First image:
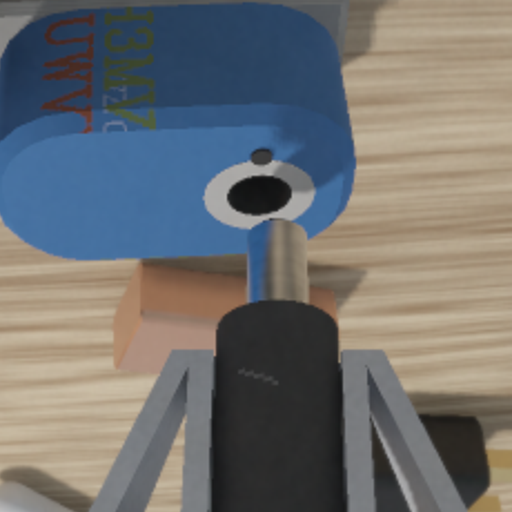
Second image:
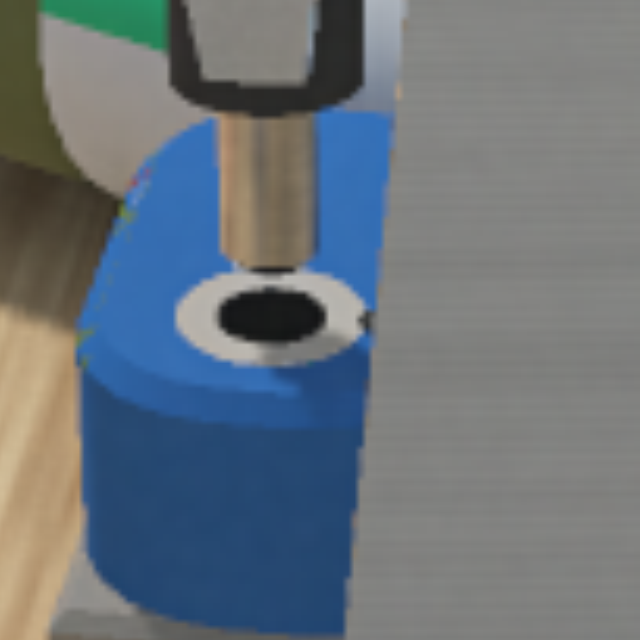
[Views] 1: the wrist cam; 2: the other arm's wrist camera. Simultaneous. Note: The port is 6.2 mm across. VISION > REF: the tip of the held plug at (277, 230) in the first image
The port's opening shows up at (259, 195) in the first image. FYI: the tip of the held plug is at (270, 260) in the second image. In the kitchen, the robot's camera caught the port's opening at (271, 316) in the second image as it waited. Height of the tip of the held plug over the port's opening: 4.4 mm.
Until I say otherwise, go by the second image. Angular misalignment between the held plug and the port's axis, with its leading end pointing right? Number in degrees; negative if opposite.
-0.4
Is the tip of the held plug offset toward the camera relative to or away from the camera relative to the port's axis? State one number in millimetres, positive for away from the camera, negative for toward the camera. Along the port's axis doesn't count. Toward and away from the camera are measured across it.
-1
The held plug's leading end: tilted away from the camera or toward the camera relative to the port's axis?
Toward
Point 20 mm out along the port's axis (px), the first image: (278, 380)
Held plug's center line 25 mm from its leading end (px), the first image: (277, 480)
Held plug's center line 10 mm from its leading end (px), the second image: (266, 94)
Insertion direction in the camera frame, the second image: [0.07, 0.93, 0.35]
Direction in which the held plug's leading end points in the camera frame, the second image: [0.05, 0.96, 0.27]
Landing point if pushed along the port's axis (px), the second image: (272, 328)
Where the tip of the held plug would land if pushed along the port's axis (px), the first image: (273, 193)
